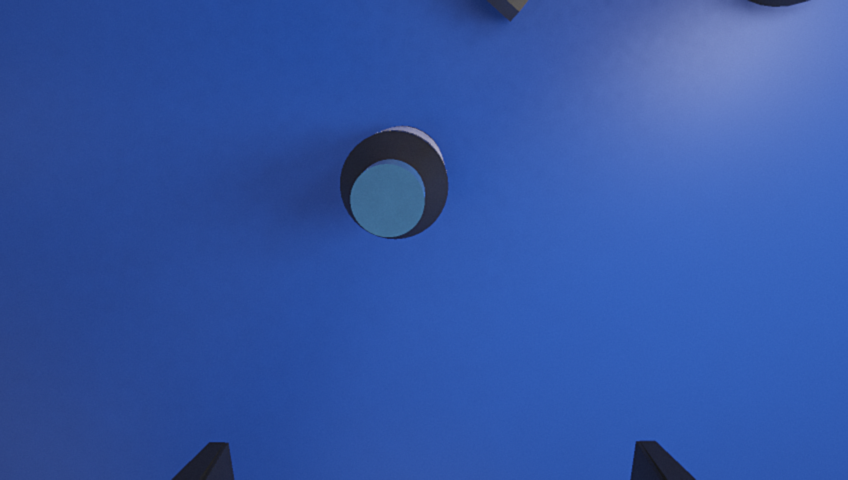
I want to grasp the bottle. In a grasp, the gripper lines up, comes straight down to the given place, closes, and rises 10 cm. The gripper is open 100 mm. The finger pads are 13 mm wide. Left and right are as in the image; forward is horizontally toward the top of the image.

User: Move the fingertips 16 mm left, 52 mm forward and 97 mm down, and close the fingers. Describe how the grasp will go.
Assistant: It's held firmly, and lifts cleanly.

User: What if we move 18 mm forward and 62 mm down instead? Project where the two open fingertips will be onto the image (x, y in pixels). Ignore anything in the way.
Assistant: (295, 296) and (563, 295)

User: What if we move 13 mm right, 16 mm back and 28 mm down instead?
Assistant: (316, 438) and (628, 437)
